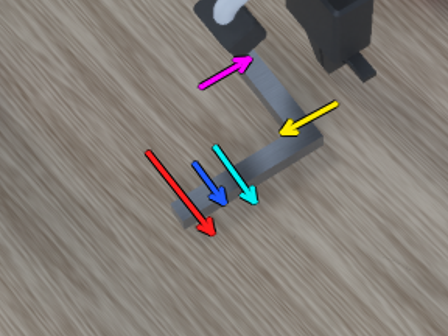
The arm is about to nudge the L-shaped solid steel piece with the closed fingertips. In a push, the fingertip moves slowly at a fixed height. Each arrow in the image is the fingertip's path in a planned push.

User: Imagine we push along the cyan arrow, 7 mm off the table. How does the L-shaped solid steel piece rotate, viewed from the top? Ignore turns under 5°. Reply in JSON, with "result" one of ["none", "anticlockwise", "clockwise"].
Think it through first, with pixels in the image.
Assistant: The push goes from (215, 147) to (254, 201).
In the image, it goes mostly down.
The center of mass is at (257, 143).
The push's line passes left of the center of mass.
Pushing down, left of the center of mass, turns it counterclockwise.
Answer: {"result": "anticlockwise"}
